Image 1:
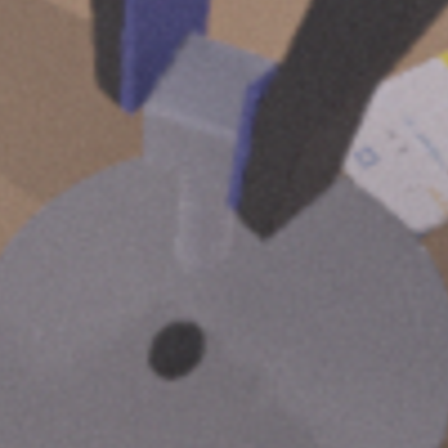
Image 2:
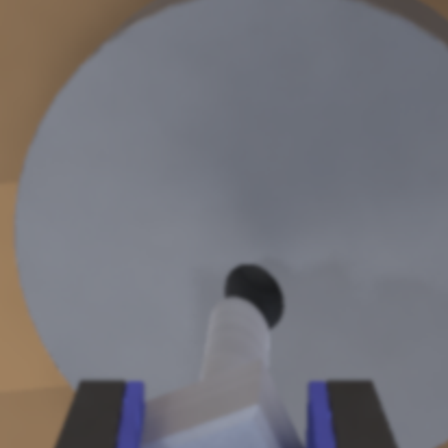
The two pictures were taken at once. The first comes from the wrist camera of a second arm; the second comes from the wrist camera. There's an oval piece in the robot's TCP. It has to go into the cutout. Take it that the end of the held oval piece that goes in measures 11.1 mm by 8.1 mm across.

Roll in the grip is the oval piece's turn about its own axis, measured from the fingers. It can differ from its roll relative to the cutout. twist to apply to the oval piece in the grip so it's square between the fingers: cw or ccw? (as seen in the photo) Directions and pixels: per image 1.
cw
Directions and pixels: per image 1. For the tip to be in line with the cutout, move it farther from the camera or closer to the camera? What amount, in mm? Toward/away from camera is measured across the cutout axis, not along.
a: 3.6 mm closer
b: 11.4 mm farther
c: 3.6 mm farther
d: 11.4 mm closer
a
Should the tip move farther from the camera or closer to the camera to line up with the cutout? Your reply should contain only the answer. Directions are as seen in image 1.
closer
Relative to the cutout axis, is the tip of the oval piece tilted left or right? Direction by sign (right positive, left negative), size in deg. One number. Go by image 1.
-4
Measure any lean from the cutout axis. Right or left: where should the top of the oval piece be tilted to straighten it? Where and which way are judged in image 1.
left
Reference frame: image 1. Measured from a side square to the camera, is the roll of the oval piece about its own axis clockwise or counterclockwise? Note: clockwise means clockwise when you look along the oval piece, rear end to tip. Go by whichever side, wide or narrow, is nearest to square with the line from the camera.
clockwise
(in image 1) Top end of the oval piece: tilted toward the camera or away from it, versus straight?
Toward
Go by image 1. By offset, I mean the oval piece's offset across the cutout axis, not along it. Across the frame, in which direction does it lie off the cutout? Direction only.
right
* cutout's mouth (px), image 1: (177, 349)
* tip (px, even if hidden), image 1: (203, 249)
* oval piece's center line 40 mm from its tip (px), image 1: (217, 96)
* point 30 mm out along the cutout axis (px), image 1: (168, 255)
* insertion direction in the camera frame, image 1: [0.05, 0.61, 0.79]
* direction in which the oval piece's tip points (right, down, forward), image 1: [-0.03, 0.59, 0.81]
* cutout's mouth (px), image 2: (254, 298)
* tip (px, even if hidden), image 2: (240, 329)
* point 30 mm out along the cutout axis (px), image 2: (230, 384)
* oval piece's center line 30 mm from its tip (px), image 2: (228, 430)
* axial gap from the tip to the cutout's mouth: 25.5 mm
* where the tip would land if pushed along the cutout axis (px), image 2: (260, 261)
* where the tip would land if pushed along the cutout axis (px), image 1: (208, 329)
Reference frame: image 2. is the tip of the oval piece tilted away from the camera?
yes
